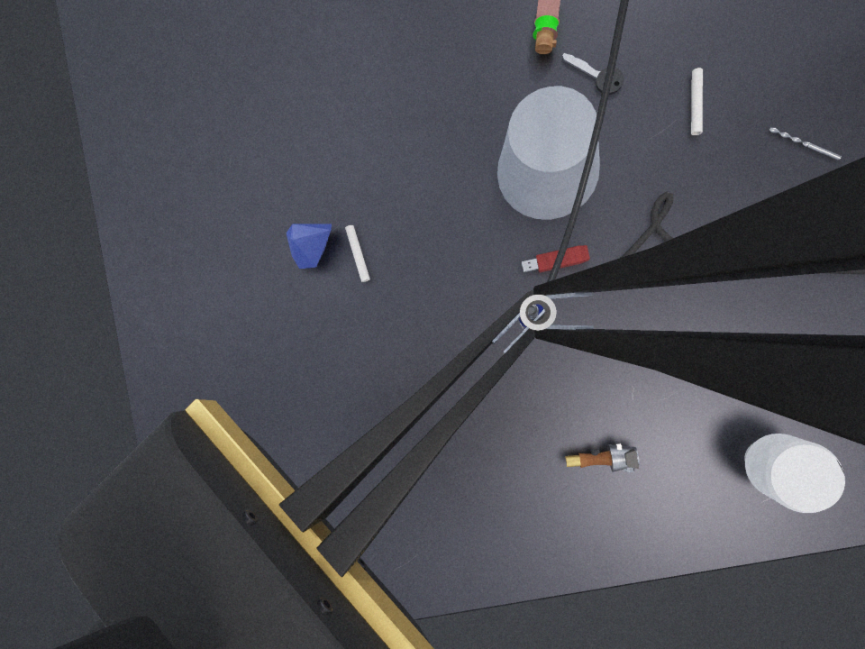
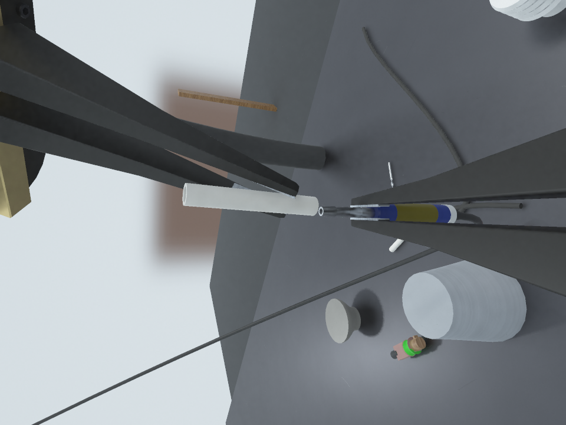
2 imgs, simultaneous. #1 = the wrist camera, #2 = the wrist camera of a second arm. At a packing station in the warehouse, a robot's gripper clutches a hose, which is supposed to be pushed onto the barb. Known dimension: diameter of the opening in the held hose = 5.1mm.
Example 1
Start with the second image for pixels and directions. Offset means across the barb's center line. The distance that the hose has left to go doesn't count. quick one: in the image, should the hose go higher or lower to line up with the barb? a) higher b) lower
b

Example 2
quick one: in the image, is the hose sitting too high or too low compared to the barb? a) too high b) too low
a

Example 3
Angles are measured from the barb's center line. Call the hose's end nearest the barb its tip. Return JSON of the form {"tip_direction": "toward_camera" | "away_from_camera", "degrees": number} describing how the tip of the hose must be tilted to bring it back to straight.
{"tip_direction": "toward_camera", "degrees": 3}

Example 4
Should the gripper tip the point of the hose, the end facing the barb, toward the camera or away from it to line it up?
Toward the camera

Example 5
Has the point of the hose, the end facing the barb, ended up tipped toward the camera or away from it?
Away from it

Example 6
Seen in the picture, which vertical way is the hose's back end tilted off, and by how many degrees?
Up, 3°

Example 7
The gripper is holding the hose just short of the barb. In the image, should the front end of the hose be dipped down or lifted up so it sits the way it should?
up
